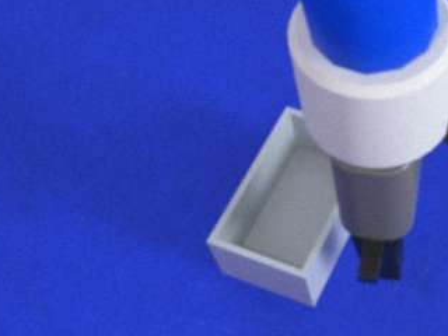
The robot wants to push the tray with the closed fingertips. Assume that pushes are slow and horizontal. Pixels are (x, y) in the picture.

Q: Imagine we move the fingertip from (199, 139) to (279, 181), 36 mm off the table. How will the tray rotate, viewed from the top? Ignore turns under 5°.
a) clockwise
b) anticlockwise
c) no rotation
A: c
